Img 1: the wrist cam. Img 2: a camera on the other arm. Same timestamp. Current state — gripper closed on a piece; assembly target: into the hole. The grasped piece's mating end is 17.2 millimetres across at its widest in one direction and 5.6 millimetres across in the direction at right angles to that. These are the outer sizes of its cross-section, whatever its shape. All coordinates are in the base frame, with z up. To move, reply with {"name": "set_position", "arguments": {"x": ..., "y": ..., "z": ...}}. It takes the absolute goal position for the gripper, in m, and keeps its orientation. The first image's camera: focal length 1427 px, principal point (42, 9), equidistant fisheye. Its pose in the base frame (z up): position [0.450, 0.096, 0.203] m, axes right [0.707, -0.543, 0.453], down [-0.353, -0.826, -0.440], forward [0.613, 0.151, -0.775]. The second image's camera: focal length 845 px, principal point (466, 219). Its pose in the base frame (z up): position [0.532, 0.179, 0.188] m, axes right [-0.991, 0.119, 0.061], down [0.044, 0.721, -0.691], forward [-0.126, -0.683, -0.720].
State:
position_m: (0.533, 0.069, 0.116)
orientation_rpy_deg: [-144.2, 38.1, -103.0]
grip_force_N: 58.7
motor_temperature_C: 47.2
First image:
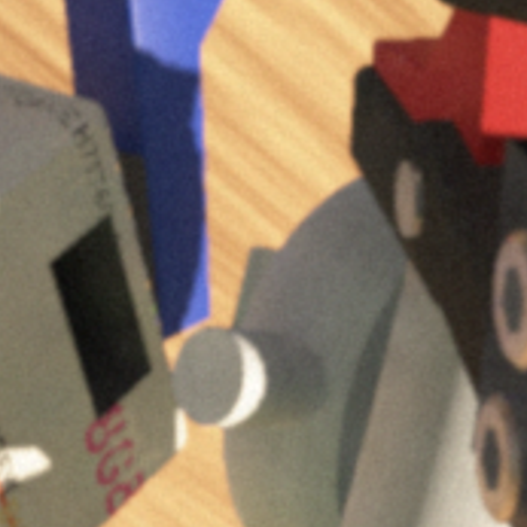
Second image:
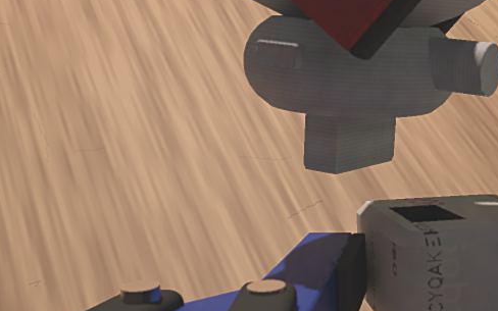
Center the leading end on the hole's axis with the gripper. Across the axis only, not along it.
{"name": "set_position", "arguments": {"x": 0.522, "y": 0.073, "z": 0.119}}
